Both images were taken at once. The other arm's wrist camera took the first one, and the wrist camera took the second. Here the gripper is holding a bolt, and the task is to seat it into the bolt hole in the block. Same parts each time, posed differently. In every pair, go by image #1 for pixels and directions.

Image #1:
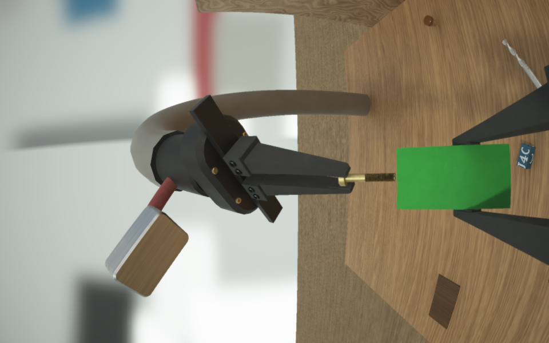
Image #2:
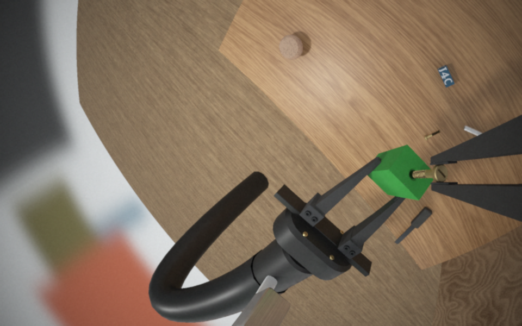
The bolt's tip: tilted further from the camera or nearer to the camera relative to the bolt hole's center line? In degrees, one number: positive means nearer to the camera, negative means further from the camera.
0
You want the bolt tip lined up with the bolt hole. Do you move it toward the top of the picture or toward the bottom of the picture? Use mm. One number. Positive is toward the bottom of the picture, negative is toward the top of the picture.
0
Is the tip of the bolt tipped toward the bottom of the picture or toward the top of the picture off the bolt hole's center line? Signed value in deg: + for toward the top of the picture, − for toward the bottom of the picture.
0
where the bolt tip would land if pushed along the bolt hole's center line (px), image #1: x=398, y=177
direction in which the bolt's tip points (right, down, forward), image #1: [0.83, -0.02, -0.55]

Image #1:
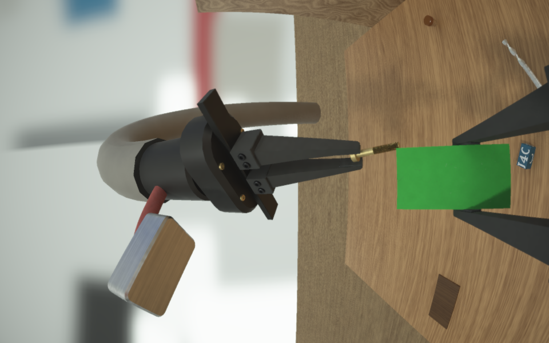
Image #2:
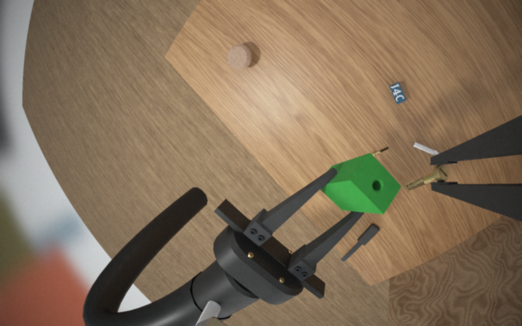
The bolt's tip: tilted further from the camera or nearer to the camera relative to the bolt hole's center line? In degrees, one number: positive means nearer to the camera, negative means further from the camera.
7
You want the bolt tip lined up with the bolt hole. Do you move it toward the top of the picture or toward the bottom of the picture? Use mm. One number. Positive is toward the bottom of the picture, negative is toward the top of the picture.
18
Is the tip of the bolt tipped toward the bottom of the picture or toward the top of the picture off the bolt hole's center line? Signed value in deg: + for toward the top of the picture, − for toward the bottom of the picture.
8
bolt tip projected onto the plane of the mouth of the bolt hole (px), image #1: x=400, y=145
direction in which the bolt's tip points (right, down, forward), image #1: [0.75, -0.16, -0.65]

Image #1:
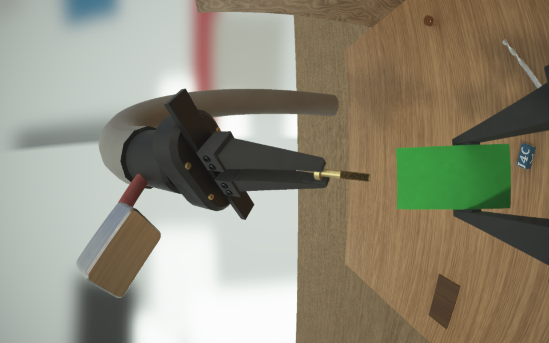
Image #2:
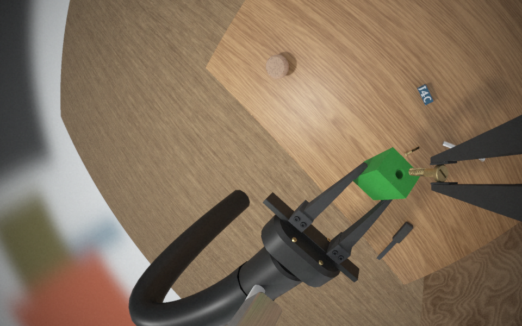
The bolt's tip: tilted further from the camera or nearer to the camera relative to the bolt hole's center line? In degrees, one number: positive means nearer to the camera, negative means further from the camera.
-6
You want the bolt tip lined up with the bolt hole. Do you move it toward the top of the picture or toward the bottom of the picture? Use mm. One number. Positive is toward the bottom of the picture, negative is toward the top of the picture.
0
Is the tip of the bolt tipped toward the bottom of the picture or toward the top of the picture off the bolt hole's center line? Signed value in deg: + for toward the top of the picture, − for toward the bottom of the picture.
-7
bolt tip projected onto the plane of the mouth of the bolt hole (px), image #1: x=398, y=177
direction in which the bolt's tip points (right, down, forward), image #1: [0.88, 0.11, -0.47]
